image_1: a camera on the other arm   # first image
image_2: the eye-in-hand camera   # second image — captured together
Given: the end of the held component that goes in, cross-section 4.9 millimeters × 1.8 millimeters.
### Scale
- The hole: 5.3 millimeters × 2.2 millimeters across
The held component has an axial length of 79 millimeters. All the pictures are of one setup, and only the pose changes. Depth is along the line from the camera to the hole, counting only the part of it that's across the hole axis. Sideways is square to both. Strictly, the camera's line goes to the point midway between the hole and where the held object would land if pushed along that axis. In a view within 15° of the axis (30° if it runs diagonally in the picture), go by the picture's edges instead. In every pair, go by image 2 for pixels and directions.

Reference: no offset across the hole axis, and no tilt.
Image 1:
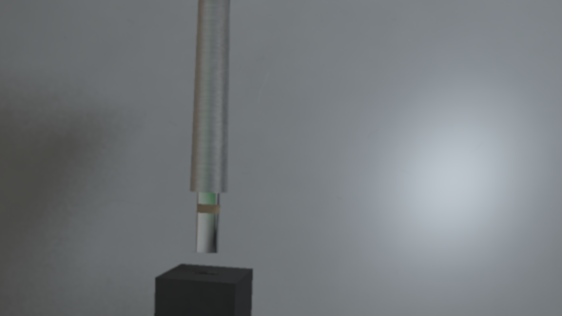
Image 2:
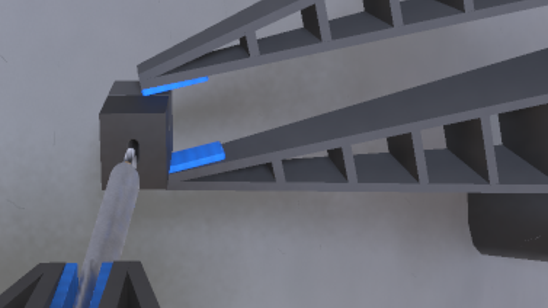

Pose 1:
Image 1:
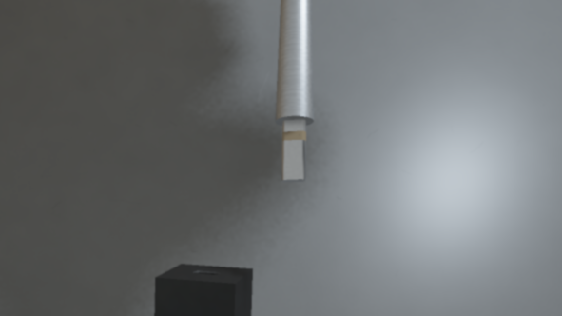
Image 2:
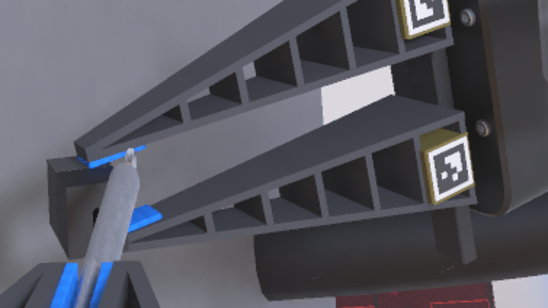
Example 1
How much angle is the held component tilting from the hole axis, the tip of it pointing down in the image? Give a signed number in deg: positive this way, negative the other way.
-5.2
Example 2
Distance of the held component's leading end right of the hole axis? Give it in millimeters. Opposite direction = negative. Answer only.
2.6
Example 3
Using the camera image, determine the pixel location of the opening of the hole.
[97, 219]

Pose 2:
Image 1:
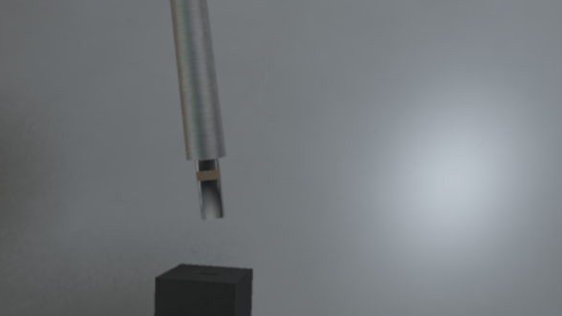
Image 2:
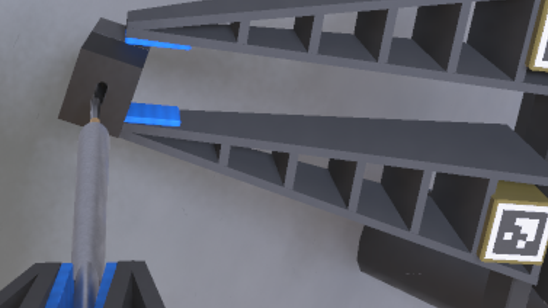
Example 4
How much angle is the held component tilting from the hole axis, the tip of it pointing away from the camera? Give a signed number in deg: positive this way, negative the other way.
-3.9
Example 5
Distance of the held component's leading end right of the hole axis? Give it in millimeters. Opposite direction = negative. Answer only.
0.5
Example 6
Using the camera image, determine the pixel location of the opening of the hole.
[99, 93]

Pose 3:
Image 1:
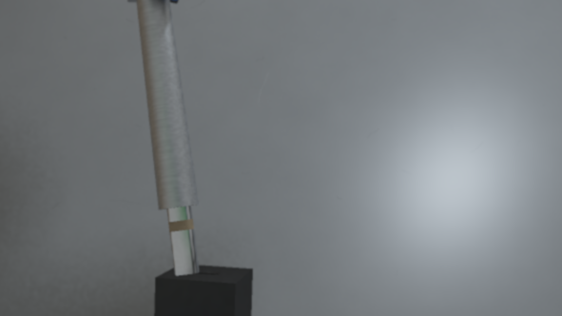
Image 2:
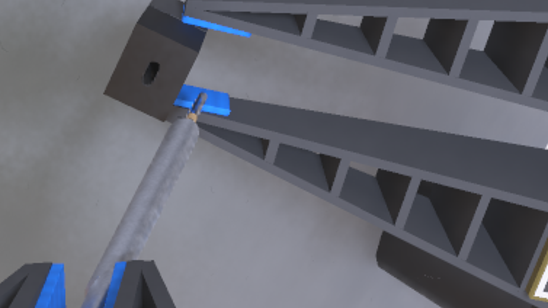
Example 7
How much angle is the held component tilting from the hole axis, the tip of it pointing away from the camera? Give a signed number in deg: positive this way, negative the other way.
-10.3
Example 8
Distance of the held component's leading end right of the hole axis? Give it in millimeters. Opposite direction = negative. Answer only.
11.0
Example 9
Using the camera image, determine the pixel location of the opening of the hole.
[150, 73]
